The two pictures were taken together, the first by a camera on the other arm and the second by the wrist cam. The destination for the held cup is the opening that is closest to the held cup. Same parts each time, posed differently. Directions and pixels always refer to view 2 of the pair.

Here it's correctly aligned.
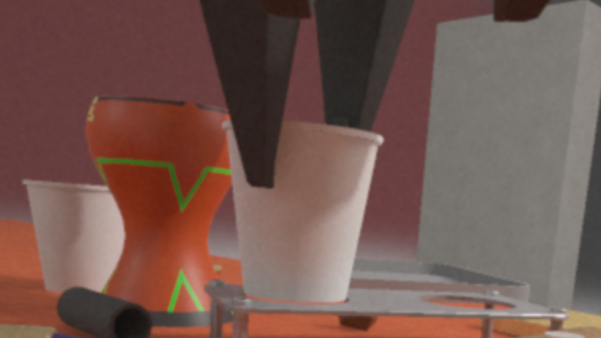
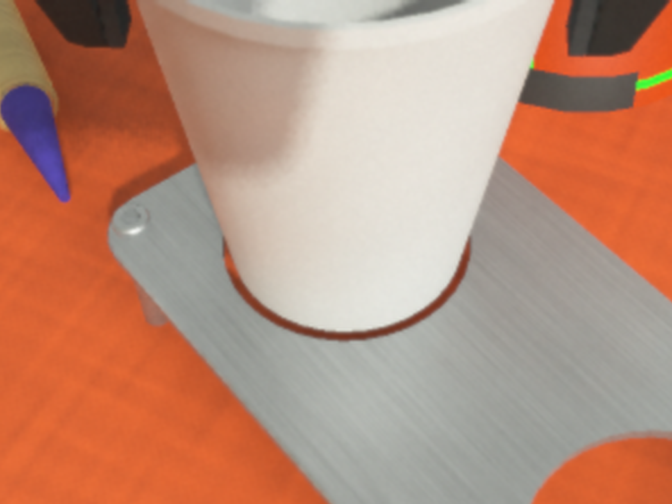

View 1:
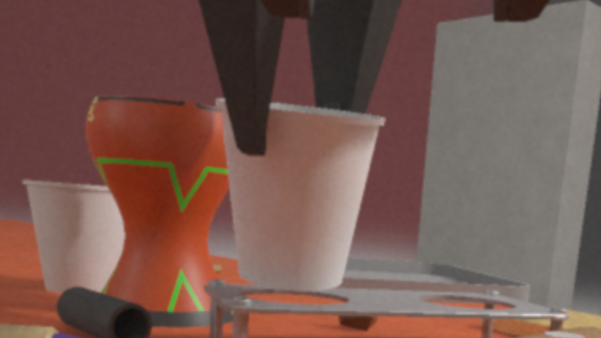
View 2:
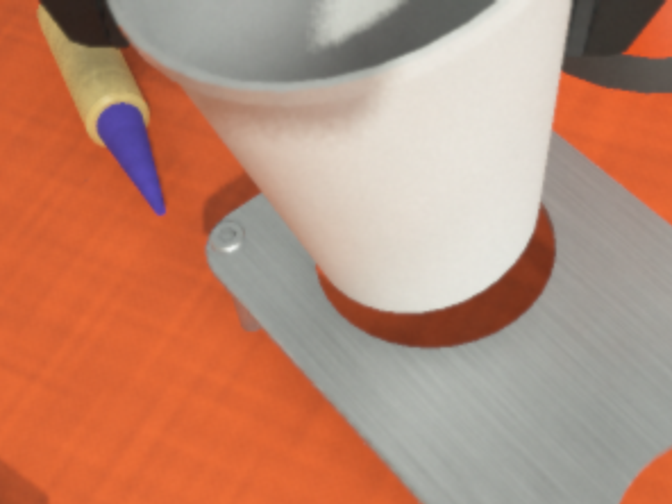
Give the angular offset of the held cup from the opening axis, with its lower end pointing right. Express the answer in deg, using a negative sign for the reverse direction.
8

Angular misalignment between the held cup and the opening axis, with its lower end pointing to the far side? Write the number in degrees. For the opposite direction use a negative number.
5

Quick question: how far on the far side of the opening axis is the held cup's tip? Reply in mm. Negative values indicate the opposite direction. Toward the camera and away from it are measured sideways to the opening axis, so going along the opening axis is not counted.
1
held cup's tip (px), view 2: [421, 211]
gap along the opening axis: 7 mm

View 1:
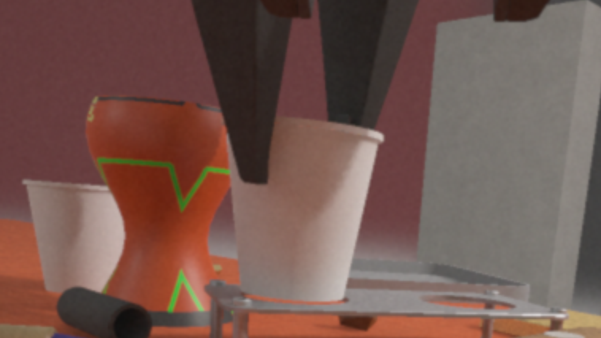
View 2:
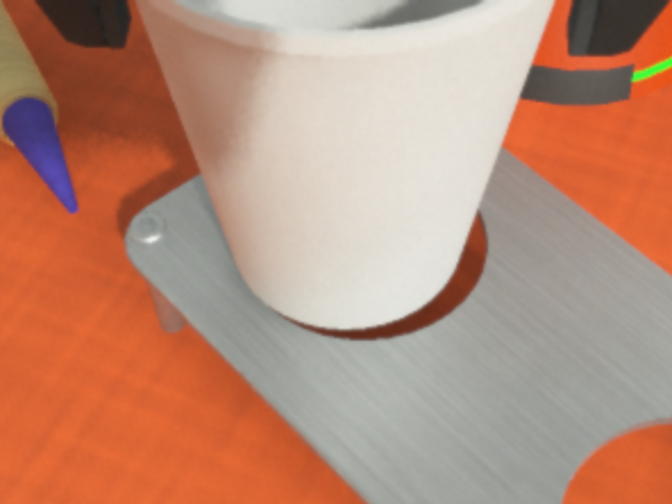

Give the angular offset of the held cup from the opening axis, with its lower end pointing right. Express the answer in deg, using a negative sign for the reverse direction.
0

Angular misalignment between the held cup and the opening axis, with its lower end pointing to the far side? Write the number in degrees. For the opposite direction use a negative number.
1

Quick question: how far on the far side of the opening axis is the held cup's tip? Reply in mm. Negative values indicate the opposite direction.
0
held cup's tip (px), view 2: [346, 234]
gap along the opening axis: 1 mm

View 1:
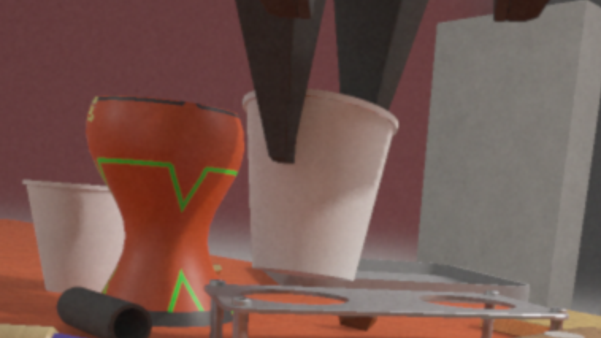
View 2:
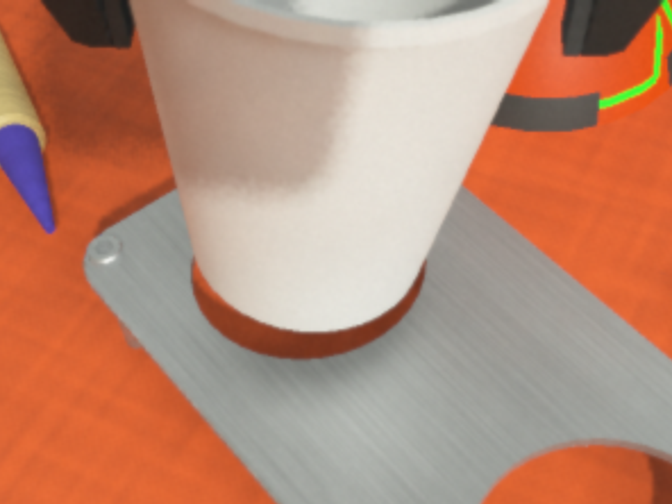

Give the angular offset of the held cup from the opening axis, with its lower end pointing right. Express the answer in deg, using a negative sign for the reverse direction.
-9

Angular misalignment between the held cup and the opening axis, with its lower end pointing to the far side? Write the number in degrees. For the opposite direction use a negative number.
1

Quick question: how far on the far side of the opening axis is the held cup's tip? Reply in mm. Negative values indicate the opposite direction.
-2
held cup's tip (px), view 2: [307, 238]
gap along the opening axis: 8 mm
